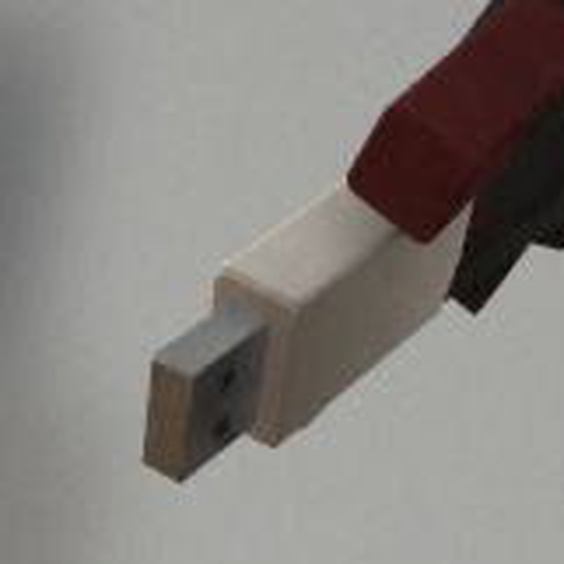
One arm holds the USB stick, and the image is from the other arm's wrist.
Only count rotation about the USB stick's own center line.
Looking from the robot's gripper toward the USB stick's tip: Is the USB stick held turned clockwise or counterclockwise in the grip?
Clockwise
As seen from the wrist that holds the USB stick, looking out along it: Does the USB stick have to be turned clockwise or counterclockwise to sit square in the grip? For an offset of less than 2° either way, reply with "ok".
Counterclockwise
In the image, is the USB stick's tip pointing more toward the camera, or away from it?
Toward
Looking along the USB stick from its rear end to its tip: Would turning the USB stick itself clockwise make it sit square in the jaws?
No
